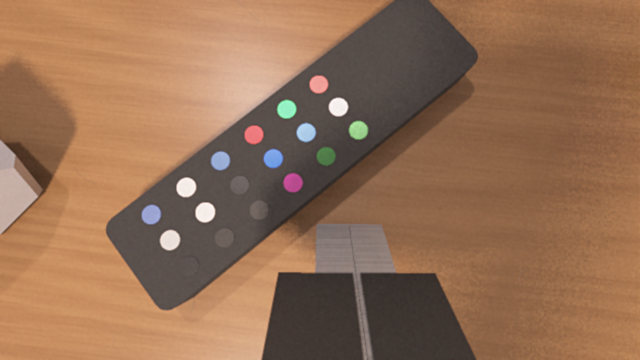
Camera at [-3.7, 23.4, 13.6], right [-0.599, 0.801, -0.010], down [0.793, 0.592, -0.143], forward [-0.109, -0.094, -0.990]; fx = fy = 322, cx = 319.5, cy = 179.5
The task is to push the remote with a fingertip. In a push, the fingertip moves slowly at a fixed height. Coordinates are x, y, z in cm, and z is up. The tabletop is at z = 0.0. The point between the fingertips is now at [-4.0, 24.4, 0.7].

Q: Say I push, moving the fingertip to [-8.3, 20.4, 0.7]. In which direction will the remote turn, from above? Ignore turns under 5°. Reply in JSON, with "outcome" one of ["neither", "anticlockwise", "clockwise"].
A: {"outcome": "anticlockwise"}
